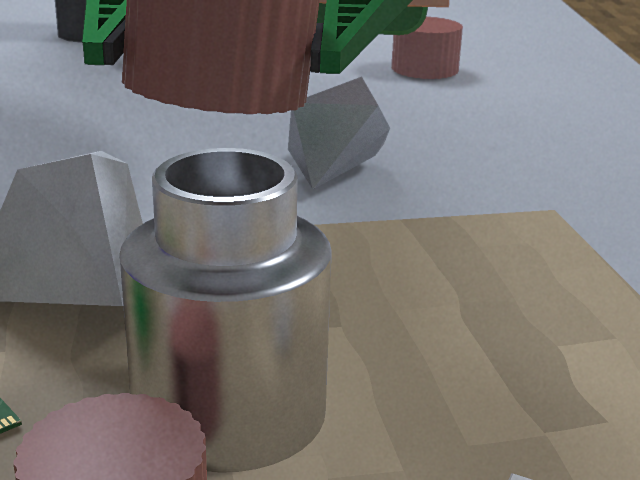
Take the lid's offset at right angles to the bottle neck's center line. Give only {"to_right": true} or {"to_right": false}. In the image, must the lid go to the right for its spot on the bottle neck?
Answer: {"to_right": true}
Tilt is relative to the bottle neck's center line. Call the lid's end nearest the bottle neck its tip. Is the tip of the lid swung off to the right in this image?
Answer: No.
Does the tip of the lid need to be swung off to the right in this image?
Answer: Yes.
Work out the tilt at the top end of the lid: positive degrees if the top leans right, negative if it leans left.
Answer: +7°
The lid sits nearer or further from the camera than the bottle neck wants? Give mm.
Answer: Nearer, 12.8 mm.
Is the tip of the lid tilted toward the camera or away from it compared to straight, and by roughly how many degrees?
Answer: Toward the camera, 5°
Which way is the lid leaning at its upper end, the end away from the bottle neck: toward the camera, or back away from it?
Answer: Back away from it
